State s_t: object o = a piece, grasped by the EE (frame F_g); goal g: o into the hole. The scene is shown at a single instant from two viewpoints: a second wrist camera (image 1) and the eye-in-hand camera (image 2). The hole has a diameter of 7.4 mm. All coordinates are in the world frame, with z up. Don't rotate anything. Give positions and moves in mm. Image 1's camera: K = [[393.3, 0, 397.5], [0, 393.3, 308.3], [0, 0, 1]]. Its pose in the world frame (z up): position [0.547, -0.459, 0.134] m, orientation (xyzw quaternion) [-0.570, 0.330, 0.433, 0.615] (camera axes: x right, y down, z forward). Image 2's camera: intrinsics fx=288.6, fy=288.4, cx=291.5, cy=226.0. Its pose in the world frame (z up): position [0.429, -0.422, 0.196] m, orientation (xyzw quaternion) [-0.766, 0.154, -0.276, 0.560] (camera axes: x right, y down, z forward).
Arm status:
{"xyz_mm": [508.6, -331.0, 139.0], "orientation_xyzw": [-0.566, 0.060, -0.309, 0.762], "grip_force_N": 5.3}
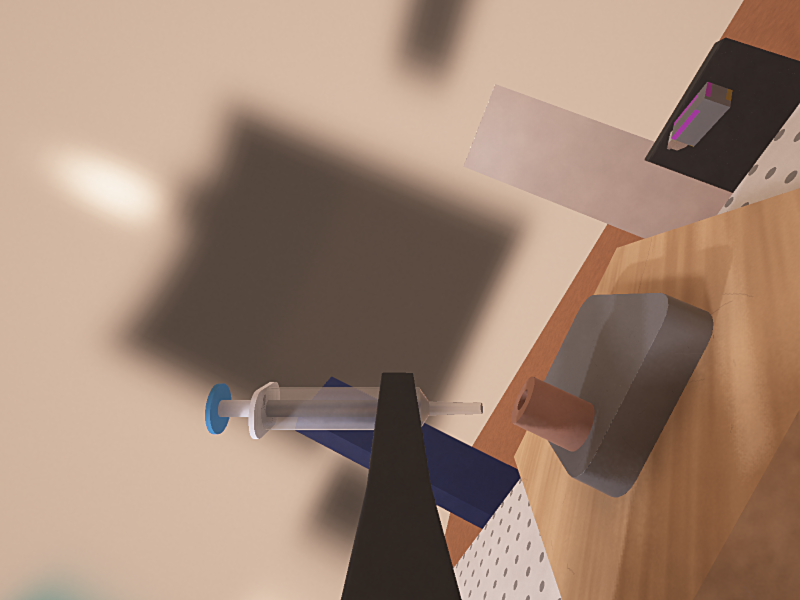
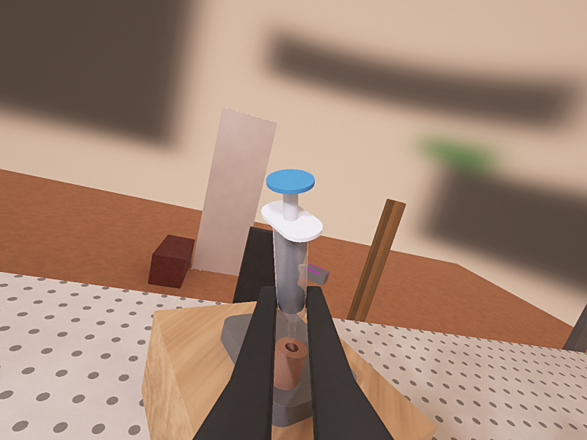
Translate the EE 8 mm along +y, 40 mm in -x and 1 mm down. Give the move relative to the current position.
[-40.0, 8.0, -1.0]

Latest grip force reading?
5.3 N

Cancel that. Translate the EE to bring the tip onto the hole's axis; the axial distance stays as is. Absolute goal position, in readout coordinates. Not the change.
[516.0, -325.5, 139.0]
